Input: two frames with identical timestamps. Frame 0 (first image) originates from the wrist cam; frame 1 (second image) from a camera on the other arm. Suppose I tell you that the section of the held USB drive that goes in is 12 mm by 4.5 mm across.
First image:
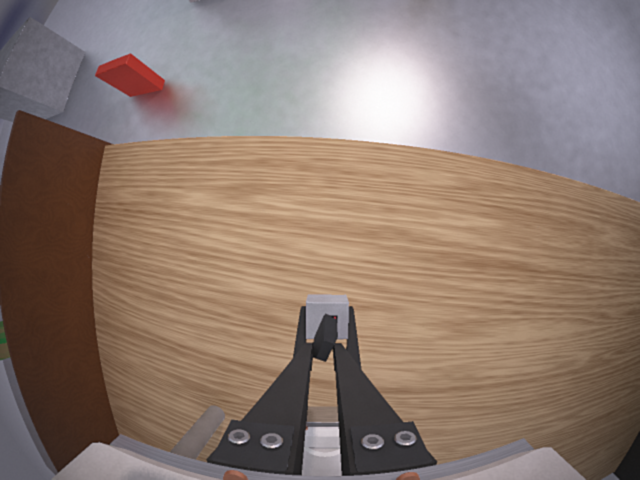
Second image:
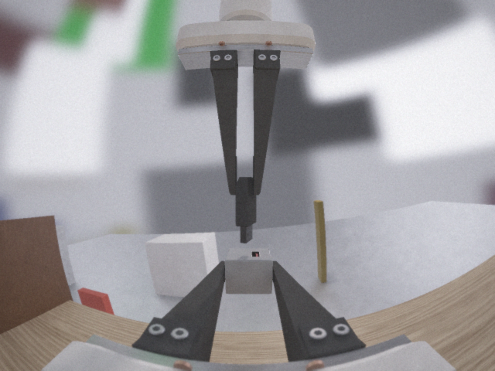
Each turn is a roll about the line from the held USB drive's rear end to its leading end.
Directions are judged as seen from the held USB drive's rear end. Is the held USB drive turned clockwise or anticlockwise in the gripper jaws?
Clockwise
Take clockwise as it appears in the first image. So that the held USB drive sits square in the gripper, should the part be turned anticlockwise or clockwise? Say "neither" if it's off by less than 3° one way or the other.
Anticlockwise
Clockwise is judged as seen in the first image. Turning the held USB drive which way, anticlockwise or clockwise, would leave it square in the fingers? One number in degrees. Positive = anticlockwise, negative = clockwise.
21
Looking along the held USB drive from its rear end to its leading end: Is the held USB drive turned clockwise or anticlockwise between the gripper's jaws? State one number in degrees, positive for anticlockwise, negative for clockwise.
-21
